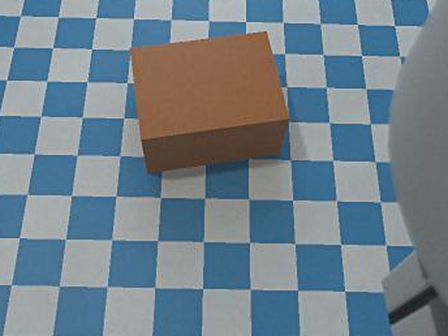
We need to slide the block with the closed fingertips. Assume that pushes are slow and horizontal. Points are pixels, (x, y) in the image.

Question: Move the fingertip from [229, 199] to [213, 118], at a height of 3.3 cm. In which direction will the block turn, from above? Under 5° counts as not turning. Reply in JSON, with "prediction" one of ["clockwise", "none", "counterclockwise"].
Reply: {"prediction": "none"}
